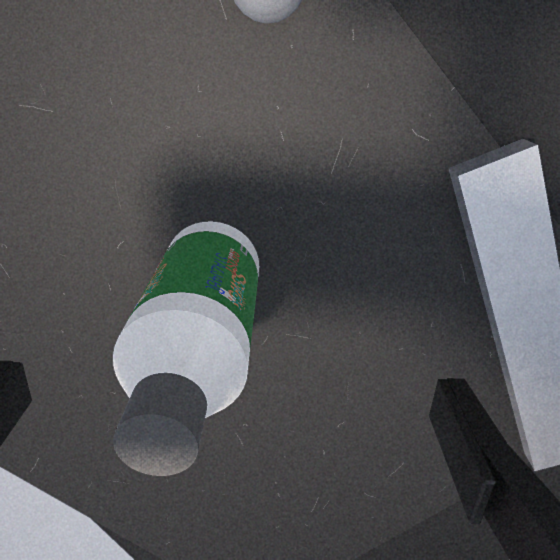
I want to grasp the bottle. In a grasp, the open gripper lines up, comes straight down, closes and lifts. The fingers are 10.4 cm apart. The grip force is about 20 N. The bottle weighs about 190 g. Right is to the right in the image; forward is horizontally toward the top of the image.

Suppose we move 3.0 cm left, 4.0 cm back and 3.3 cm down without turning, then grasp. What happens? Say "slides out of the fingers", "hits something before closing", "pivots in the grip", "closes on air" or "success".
success

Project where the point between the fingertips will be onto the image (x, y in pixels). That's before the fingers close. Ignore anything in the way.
(163, 413)

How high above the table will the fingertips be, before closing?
12.4 cm
